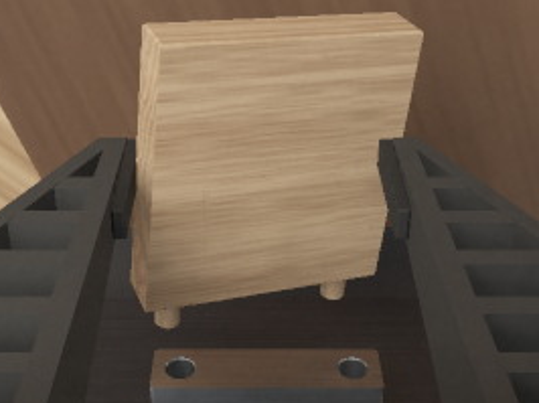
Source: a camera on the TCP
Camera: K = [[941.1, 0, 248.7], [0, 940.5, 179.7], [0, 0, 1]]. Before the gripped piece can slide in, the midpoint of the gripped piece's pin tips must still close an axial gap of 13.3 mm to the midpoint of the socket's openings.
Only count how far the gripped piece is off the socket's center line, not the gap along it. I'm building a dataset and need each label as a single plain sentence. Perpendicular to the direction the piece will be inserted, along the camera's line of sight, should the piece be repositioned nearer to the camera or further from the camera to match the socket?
It should be repositioned nearer to the camera.

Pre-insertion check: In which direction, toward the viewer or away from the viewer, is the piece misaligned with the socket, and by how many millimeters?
Away from the viewer, 1.1 mm

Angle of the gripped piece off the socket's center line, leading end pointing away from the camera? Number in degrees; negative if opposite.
0

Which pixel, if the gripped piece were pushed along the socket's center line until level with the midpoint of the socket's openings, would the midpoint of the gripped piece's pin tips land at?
(252,364)

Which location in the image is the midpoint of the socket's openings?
(266,368)

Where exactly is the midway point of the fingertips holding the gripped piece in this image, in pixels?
(259,151)

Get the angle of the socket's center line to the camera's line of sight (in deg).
49 degrees

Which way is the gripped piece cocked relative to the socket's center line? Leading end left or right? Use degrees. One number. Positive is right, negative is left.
-6

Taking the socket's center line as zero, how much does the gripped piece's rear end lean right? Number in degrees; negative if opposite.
6

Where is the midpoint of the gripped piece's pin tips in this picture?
(252,308)

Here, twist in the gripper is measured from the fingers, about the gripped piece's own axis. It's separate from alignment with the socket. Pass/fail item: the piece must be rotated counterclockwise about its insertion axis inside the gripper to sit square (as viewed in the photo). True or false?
False

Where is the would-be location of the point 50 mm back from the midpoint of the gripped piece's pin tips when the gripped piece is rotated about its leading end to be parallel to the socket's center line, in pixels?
(252,54)

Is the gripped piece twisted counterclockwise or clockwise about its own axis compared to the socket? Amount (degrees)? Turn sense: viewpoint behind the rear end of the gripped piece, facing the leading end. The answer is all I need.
Counterclockwise, 22 degrees

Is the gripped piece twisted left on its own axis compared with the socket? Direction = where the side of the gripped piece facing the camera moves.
No
